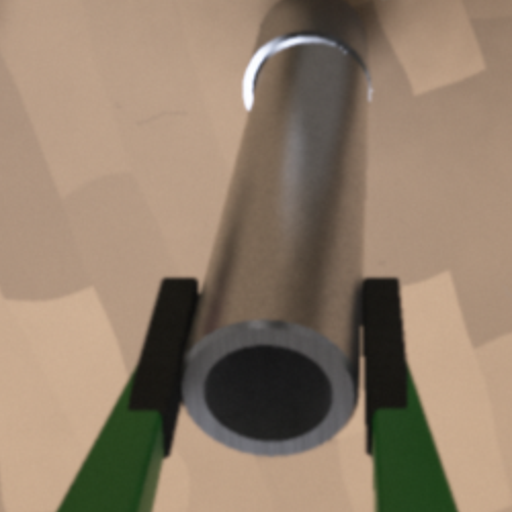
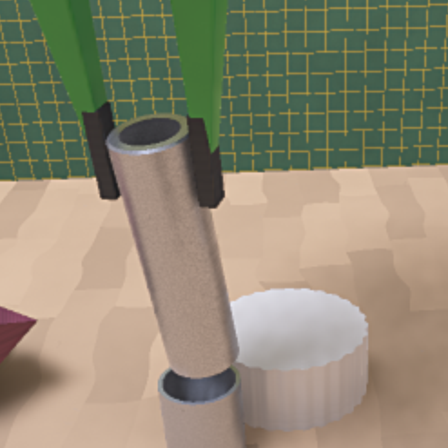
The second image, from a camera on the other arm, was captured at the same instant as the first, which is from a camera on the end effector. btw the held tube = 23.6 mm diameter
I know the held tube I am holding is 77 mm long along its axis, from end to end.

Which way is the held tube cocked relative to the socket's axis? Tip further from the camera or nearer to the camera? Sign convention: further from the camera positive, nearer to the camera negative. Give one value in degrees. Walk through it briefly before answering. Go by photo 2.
If it were straight, the held tube would be seen about 58° from end-on
It's seen about 51° from end-on
Its tail end leans 58 - 51 = 7° nearer to the camera, so its tip points further from the camera
So: 7

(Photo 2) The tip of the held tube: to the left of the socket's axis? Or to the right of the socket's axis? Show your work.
Tip at (203, 353), socket at (199, 380)
Gap along the axis ≈ 8.6 mm
Pushed straight in, it lands at (206, 375)
Its miss has a component of 7.5 px to the right
Scale that way ≈ 3.03 px/mm
Offset = 7.5 / 3.03 = 2.5 mm
So: right

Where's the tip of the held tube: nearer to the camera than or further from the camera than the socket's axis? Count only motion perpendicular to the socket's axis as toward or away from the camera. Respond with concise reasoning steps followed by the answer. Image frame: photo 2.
Photo 2: tip at (203, 353), socket at (199, 380)
Photo 1: tip at (312, 91), socket at (307, 90)
Let g be the gap along the axis, d the offset away from photo 2's camera, and s the offset to the right in photo 2
s ≈ 2.5 mm
In photo 2 it looks 8.4 mm out along the axis: 0.83 g + 0.56 d = 8.4
In photo 1 it looks 0.1 mm out along the axis: 0.37 g - 0.81 d - 0.45 s = 0.1
Solving: g = 8.5 mm, d = 2.4 mm
So: further

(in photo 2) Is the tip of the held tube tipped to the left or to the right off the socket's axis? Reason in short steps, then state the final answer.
Tip at (203, 353)
50 mm back along its center line: (171, 221)
If it were straight, that would be at (188, 209)
The difference has a component of 17.6 px to the left
At about 3.48 px/mm, that's 17.6 / 3.48 = 5.1 mm
Its tail end leans asin(5.1 / 50) = 6° that way, so its tip points to the right
So: right
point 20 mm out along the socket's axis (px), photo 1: (304, 128)
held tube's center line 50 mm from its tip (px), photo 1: (288, 253)
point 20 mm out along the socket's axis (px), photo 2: (193, 328)
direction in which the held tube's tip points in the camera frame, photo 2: [0.11, 0.75, 0.66]
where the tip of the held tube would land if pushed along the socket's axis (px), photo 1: (313, 77)
